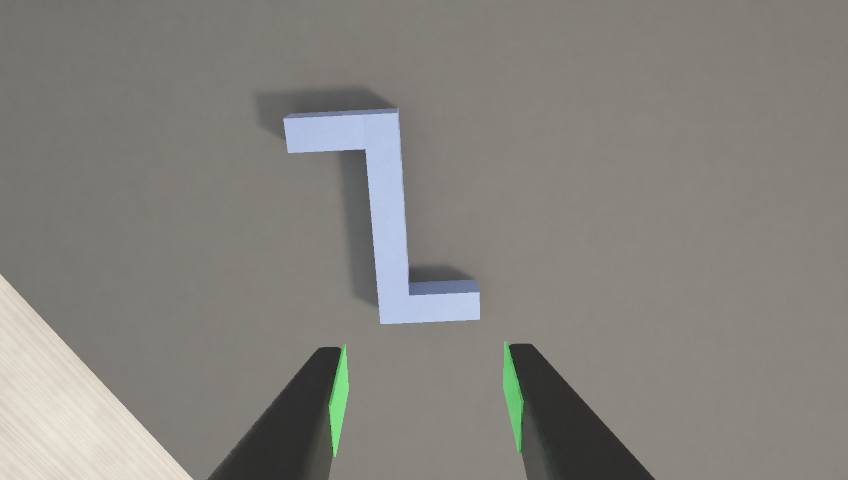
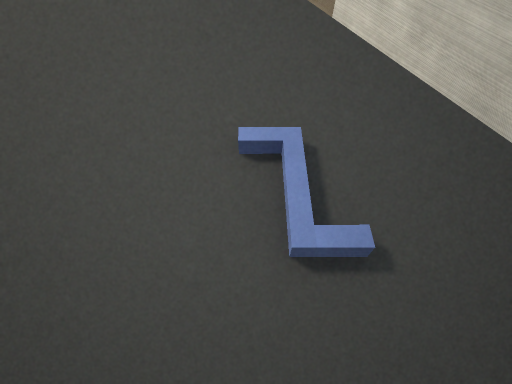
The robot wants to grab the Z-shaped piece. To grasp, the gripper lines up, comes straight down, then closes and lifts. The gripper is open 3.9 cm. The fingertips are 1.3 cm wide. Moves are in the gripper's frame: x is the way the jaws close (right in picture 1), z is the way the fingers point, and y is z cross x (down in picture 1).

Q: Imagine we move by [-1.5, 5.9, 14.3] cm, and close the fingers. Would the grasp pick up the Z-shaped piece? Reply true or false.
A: false
